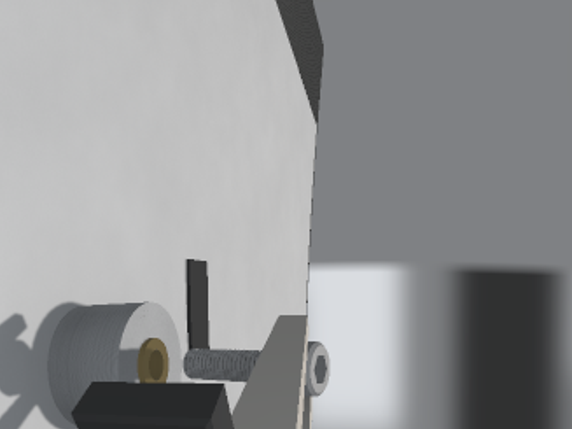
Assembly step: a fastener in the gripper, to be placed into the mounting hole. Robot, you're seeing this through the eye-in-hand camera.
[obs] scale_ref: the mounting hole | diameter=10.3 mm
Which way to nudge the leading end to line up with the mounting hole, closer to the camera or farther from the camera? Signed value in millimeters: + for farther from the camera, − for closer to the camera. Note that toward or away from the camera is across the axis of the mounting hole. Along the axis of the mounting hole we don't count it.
+0.4
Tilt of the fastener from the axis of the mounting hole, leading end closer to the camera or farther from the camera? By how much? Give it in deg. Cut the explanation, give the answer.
Farther, 13°
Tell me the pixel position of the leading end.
[191, 363]
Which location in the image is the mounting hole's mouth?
[156, 365]
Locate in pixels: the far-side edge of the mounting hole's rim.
[163, 365]
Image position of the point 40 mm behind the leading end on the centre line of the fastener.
[301, 368]
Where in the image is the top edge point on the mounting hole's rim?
[156, 349]
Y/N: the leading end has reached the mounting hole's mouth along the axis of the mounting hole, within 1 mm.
No
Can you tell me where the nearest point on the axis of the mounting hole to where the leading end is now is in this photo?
[192, 365]
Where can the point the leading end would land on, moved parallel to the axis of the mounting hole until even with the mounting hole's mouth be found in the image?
[155, 363]
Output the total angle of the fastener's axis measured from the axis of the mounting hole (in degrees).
14°
